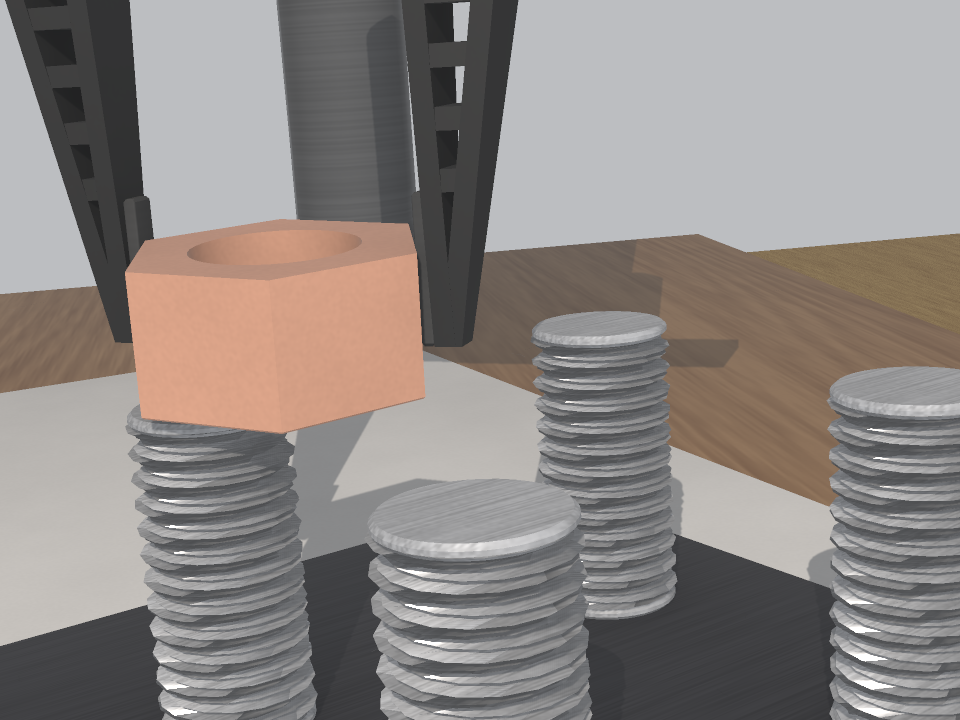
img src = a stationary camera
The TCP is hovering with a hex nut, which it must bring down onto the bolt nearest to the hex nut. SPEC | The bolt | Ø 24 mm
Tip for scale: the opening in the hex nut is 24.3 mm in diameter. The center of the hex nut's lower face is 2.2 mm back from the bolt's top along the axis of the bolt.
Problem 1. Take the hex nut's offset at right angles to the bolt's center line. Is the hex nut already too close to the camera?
Yes
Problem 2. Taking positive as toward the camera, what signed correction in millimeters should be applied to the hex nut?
-3.0 mm
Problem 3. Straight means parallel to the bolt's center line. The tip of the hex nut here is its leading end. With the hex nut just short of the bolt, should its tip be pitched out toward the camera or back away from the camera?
Out toward the camera
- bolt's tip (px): (207, 404)
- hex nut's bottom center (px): (287, 386)
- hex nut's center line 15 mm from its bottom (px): (278, 284)
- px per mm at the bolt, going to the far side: 1.6
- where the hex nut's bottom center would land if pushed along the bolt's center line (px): (288, 401)
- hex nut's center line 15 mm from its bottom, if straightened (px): (277, 283)
